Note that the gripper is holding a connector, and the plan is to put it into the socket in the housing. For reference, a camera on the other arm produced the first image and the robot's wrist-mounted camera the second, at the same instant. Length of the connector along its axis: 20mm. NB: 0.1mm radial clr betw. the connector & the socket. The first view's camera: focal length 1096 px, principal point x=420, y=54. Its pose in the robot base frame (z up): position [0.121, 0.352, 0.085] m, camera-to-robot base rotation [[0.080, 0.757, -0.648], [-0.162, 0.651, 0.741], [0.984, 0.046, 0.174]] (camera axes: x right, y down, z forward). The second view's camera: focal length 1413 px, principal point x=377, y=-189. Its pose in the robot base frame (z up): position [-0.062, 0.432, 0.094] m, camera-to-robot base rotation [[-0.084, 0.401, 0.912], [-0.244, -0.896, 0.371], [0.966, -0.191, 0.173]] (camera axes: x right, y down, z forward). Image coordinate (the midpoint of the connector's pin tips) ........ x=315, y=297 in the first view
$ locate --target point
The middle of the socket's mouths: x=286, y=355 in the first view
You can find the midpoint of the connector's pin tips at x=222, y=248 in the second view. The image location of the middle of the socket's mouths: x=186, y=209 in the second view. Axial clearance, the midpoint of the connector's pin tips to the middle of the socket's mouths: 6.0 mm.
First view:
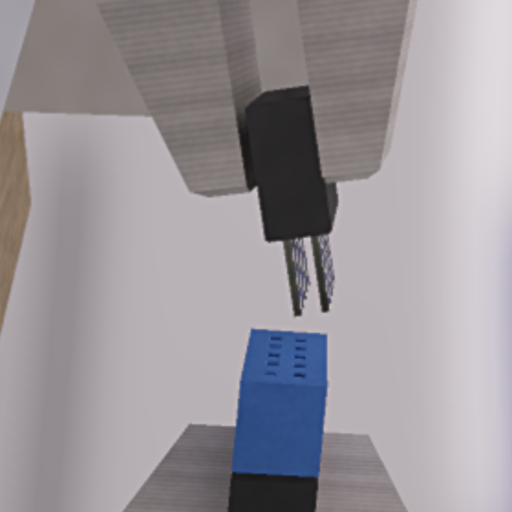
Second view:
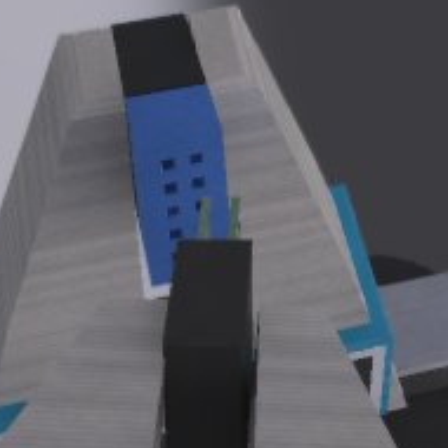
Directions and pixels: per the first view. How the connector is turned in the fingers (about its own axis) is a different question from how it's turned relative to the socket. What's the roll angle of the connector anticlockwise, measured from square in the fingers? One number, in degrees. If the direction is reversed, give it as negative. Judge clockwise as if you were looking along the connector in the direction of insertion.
5
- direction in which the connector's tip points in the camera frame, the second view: [-0.04, -0.35, 0.94]
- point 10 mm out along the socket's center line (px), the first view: x=296, y=253
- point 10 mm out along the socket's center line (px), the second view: x=204, y=277
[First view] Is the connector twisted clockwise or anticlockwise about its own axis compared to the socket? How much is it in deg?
3 degrees clockwise
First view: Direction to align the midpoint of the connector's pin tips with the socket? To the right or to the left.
left
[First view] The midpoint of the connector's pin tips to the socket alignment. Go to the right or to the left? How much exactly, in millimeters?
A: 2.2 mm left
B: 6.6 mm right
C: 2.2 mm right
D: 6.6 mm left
A
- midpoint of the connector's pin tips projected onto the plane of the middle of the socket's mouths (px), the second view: x=211, y=209
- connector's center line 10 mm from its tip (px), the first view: x=300, y=195
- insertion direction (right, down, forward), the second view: [-0.27, -0.33, 0.90]
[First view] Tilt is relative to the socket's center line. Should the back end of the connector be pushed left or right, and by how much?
Right, 14°
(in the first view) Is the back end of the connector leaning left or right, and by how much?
Left, 14°
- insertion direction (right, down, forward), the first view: [-0.10, 0.99, 0.05]
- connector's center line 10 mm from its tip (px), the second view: x=214, y=326
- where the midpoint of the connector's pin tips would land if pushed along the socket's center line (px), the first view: x=309, y=358
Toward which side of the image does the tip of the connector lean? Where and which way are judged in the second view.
Right
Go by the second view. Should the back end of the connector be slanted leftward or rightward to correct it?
It should be slanted rightward.
